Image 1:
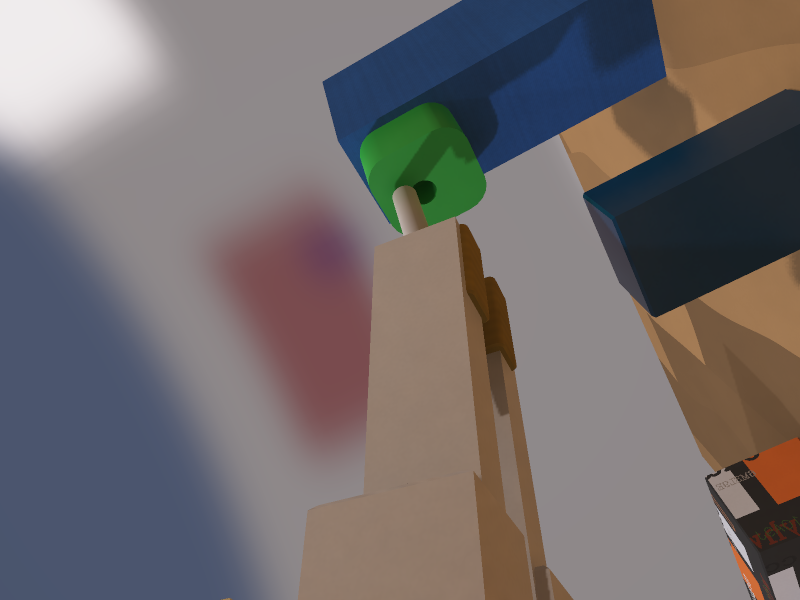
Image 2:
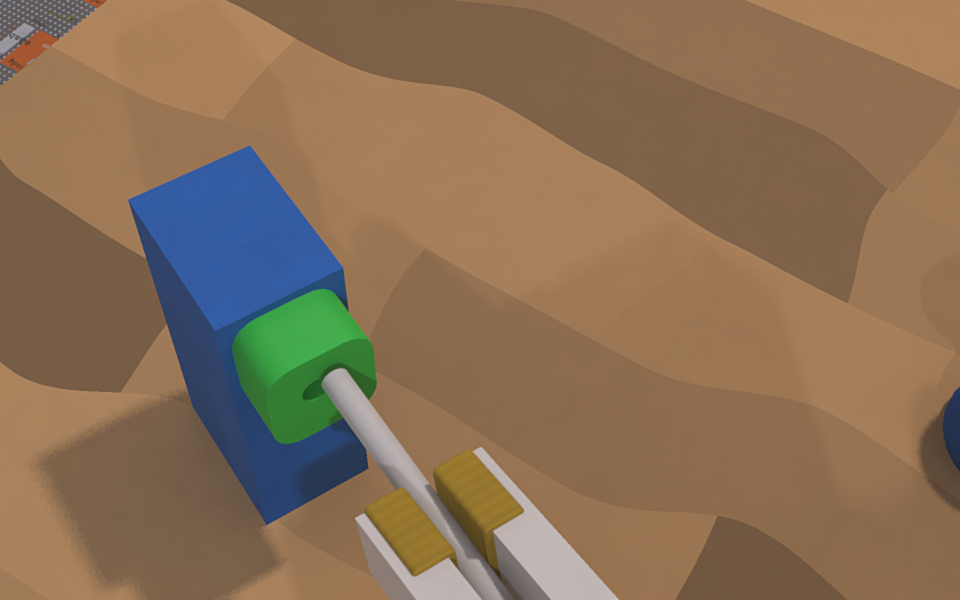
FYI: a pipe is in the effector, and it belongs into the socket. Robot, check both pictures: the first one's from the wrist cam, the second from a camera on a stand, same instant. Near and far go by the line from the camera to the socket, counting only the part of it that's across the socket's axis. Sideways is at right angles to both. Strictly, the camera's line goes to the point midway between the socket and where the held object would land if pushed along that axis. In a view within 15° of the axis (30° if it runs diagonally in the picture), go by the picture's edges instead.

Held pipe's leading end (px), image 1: [404, 196]
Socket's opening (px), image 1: [423, 192]
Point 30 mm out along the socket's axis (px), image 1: [449, 251]
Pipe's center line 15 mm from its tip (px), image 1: [414, 225]
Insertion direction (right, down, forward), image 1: [-0.19, -0.62, 0.76]
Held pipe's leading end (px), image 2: [334, 379]
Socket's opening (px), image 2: [316, 389]
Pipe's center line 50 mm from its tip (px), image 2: [448, 536]
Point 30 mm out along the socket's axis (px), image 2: [381, 481]
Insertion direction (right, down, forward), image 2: [-0.55, -0.67, 0.50]
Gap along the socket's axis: 2.9 mm
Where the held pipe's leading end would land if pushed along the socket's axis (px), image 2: [328, 370]
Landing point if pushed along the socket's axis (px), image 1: [402, 191]
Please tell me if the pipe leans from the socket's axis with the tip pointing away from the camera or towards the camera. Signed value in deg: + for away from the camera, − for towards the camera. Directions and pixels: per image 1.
0
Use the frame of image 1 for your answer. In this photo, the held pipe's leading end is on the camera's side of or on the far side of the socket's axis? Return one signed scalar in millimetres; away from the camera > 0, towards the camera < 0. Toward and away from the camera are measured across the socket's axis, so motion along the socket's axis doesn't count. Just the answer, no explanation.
-3.2
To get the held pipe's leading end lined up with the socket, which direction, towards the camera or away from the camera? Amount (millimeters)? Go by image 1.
Away, 3.2 mm
